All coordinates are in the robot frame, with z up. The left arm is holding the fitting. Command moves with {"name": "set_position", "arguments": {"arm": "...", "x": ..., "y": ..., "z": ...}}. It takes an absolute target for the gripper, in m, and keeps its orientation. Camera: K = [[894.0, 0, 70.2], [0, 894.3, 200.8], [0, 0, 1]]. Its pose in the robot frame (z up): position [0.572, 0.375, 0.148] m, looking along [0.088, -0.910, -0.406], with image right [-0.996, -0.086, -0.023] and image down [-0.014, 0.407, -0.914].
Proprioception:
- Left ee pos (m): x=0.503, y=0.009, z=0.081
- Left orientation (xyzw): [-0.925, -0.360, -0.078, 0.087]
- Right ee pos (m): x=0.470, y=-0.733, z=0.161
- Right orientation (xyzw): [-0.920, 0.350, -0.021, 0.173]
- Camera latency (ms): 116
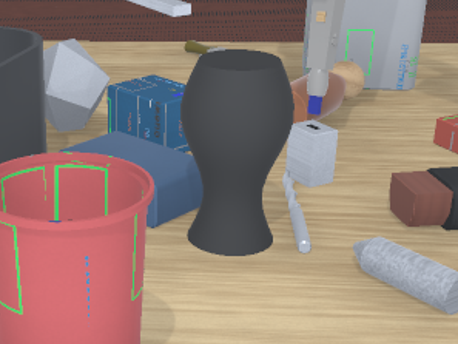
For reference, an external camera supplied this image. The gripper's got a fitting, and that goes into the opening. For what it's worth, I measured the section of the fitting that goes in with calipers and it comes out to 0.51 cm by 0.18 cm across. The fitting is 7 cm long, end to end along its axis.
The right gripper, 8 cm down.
{"name": "set_position", "arguments": {"arm": "right", "x": 0.470, "y": -0.733, "z": 0.081}}
